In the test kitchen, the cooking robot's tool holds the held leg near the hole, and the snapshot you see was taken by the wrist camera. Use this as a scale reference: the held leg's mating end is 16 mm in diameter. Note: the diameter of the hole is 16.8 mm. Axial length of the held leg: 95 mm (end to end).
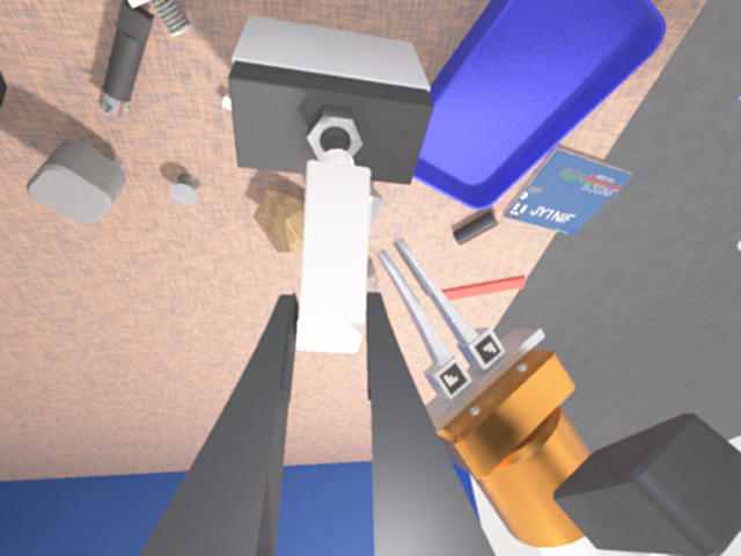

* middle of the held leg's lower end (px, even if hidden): (337, 162)
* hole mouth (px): (335, 141)
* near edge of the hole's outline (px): (334, 125)
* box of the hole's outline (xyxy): [319, 125, 351, 155]
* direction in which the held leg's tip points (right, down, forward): [-0.03, -0.80, 0.60]
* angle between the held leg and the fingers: 0°
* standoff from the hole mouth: 22.3 mm
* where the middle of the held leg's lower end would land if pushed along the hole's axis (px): (336, 138)
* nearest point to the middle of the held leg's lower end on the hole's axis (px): (336, 165)

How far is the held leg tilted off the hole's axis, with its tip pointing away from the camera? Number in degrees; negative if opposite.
-3

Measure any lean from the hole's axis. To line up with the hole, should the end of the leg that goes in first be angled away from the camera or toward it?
away

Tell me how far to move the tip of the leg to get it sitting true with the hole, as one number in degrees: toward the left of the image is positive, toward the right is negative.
3°

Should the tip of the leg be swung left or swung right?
It should be swung left.

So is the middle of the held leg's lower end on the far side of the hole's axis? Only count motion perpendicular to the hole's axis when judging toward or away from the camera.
no

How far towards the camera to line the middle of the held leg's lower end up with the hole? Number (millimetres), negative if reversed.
-1.6
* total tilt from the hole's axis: 4°
